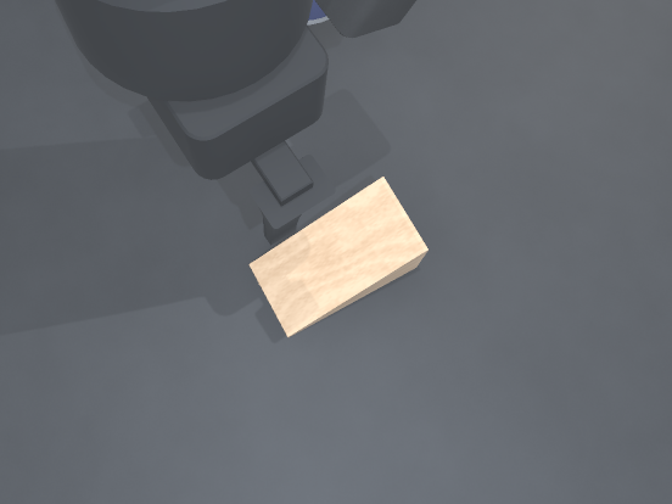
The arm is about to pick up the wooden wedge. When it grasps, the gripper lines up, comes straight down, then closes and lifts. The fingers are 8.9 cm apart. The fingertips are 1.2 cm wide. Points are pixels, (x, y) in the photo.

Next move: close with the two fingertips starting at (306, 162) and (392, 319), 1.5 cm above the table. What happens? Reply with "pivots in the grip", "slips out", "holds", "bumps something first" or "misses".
holds
